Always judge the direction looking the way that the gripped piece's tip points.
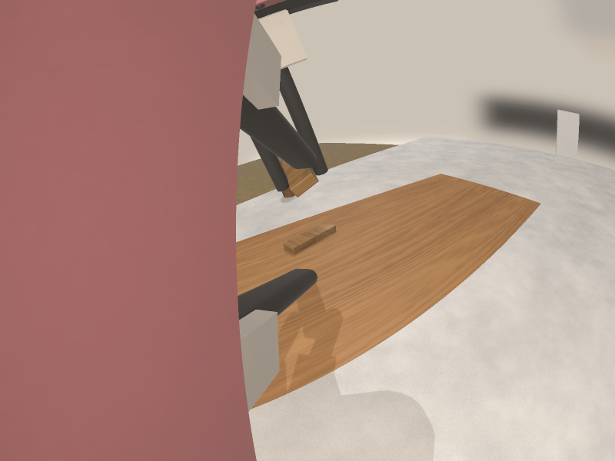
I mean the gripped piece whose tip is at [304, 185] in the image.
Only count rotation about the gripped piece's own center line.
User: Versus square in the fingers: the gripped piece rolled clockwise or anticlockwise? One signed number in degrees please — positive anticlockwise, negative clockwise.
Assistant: -17
